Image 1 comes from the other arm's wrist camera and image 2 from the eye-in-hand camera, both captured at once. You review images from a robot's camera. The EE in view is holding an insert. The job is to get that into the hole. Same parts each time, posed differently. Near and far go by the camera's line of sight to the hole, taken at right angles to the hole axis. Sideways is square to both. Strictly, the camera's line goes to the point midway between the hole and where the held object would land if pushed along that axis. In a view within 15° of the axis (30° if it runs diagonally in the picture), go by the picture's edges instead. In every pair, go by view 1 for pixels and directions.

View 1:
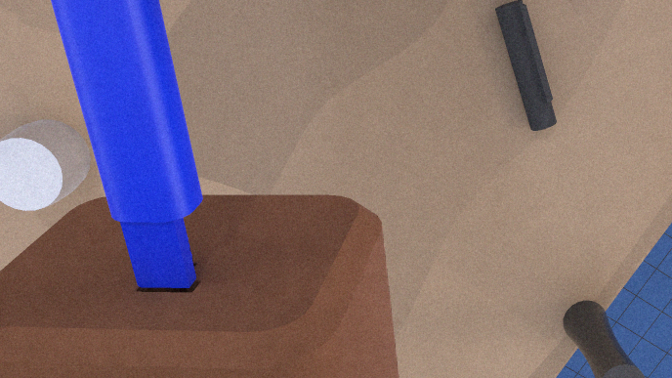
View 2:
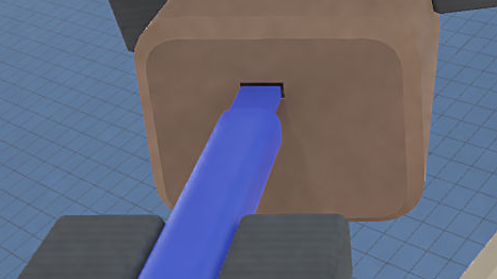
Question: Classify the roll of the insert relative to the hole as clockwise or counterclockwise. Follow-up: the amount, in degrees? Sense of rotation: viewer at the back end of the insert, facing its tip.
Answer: 0°

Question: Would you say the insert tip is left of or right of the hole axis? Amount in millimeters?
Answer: 0.0 mm

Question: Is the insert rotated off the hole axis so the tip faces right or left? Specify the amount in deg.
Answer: 0°

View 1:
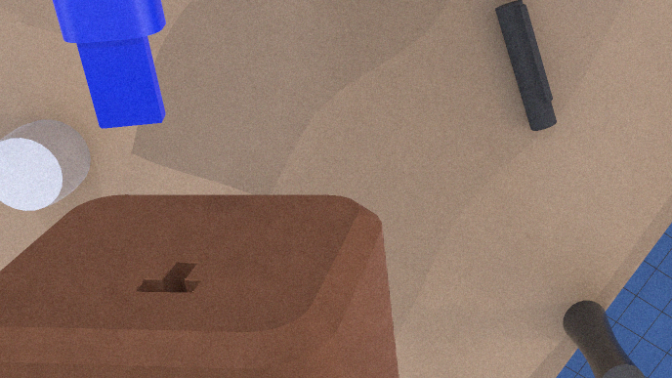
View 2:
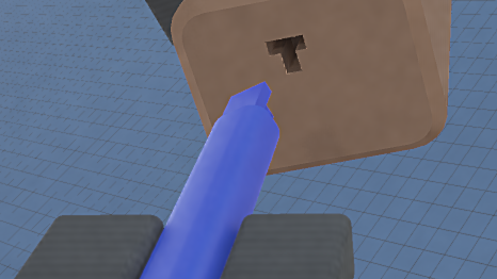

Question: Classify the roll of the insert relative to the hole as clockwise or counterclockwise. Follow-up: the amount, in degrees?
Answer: 15° counterclockwise

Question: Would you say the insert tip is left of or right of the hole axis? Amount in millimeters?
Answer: 0.1 mm right

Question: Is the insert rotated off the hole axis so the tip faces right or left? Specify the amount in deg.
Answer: 0°

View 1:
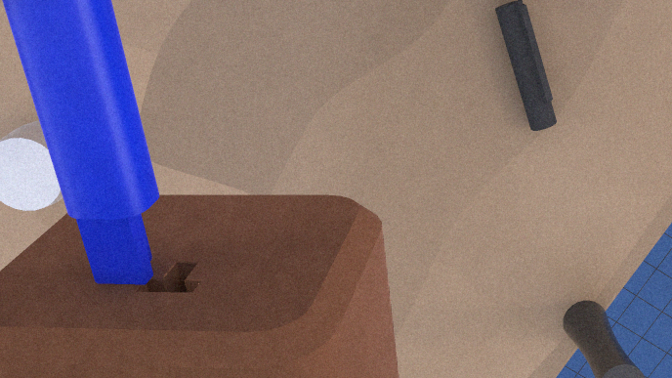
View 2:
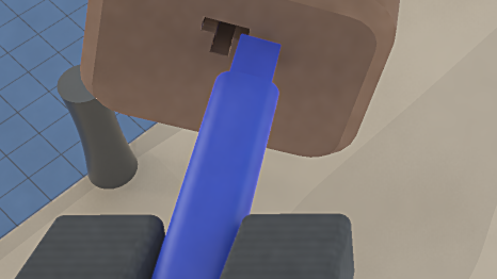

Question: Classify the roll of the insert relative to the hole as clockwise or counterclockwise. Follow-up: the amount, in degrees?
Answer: 1° clockwise

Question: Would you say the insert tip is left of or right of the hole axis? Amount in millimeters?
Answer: 3.1 mm left

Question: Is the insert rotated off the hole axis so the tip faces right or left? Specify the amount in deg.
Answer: 0°

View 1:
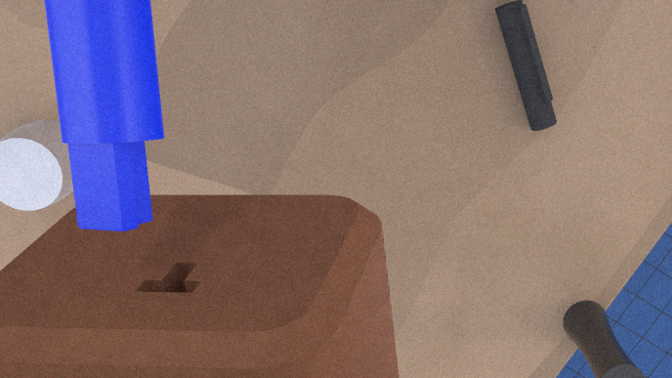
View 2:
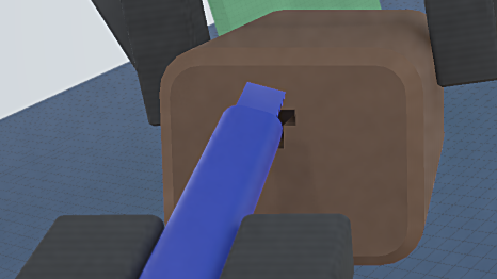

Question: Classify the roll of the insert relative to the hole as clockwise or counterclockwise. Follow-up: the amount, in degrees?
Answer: 18° clockwise

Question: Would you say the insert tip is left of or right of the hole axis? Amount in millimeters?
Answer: 2.7 mm left

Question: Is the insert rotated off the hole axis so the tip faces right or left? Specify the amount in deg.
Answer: 8° left

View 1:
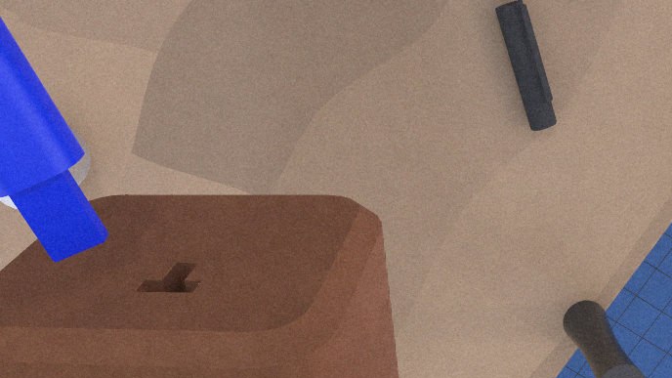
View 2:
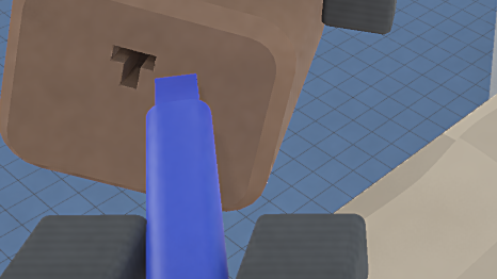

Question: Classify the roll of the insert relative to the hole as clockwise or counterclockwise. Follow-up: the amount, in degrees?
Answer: 16° counterclockwise

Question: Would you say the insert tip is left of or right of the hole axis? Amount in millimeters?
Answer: 5.8 mm left

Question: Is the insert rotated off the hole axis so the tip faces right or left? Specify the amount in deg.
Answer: 15° right

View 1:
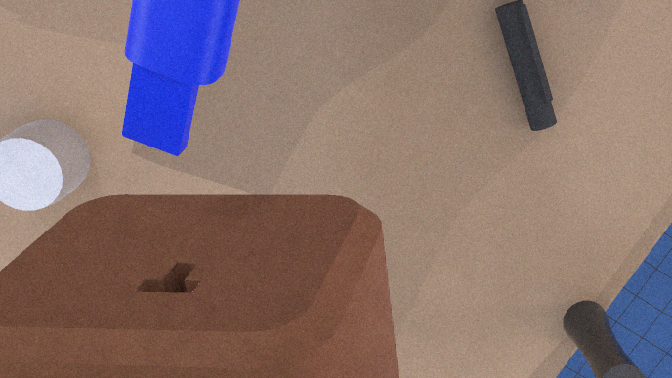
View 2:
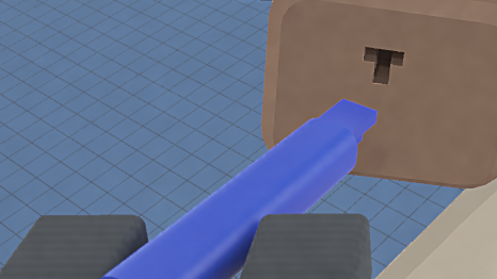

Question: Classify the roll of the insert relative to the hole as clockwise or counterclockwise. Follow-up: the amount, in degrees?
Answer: 0°

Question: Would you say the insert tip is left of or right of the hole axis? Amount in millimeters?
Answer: 1.5 mm right

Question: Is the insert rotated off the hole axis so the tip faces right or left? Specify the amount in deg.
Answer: 20° left
